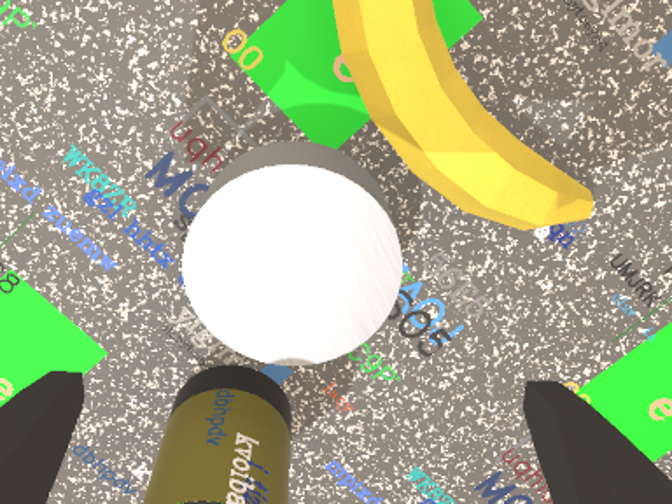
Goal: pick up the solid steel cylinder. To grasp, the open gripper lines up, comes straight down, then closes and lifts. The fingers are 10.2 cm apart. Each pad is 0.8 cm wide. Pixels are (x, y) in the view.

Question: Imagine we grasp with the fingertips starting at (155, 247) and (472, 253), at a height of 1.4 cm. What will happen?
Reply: It's held firmly, and lifts cleanly.
